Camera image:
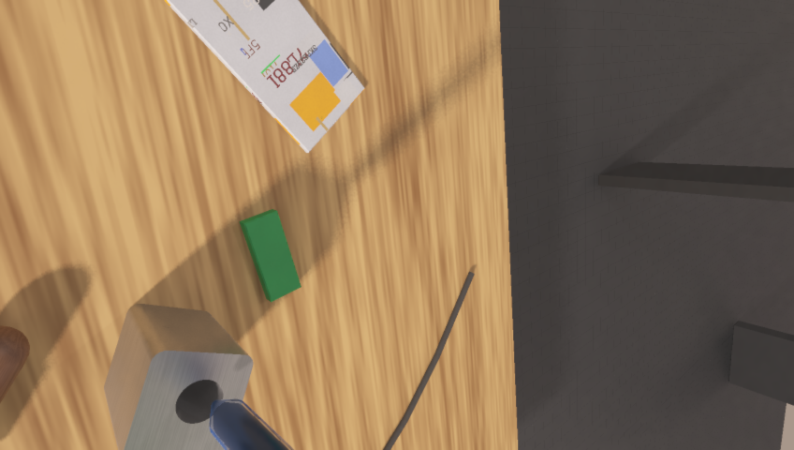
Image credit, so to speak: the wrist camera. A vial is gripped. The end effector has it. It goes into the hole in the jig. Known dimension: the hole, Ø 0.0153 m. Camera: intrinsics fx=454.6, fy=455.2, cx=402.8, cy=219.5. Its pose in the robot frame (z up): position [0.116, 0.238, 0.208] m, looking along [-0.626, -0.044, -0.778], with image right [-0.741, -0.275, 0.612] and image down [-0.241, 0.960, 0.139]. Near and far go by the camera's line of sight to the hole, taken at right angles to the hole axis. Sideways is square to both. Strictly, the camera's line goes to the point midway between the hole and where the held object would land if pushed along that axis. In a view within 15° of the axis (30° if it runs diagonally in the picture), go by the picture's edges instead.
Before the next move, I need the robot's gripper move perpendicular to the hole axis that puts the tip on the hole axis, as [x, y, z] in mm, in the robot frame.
[2.8, 2.2, 0.0]
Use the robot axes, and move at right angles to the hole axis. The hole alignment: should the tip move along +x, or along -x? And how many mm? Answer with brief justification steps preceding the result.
Move right ≈ -3.5 mm, along [-0.75, -0.66, 0.00]
Move farther from the camera ≈ -0.2 mm, along [-0.66, 0.75, 0.00]
x: -3.5 × -0.75 + -0.2 × -0.66 = 2.8 mm
Answer: +x, 2.8 mm
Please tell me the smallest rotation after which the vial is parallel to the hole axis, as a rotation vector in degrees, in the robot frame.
[-3, 4, 0]
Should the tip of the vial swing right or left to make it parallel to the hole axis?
Right
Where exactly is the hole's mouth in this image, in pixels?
(200, 401)
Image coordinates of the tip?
(216, 404)
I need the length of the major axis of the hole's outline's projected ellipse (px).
52 px
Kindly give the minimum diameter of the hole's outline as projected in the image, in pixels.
38 px
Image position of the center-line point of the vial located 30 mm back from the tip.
(255, 446)
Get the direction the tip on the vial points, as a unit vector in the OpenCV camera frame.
[-0.68, -0.11, 0.73]
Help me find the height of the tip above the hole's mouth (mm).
6.9 mm
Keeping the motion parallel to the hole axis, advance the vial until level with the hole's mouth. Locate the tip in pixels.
(210, 395)
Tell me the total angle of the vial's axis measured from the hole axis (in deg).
5°
